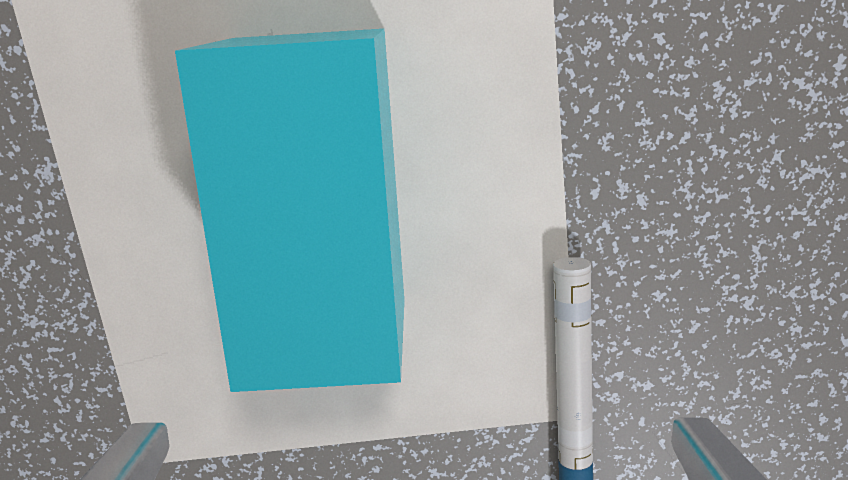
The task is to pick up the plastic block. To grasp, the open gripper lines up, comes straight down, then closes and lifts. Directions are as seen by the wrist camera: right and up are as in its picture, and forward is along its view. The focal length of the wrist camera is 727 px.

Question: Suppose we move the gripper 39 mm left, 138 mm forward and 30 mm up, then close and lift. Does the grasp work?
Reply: Yes.
